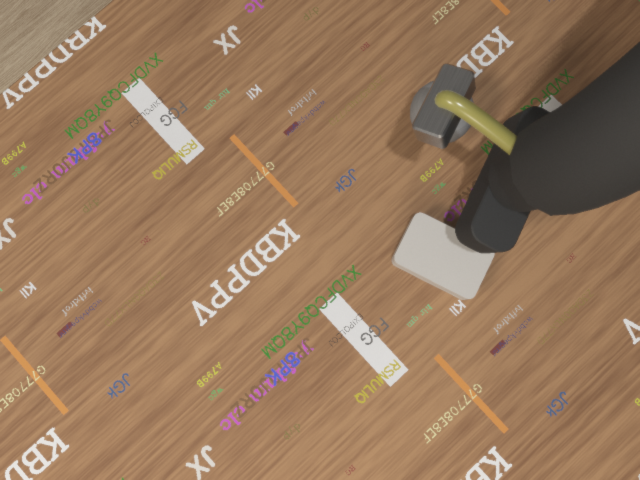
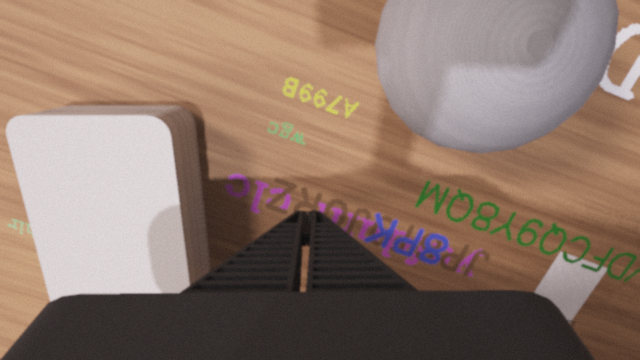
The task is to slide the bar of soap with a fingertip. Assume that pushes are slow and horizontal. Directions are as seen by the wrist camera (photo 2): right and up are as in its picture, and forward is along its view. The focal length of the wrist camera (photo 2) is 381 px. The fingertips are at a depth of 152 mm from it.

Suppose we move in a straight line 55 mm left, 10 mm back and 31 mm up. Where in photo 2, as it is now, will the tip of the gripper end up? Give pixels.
(159, 135)

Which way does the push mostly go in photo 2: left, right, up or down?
left

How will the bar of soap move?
It slides, and turns counterclockwise by about 25° (seen from above).

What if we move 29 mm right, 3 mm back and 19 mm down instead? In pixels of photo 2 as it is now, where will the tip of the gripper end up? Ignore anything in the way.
(382, 265)

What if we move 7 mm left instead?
(291, 216)
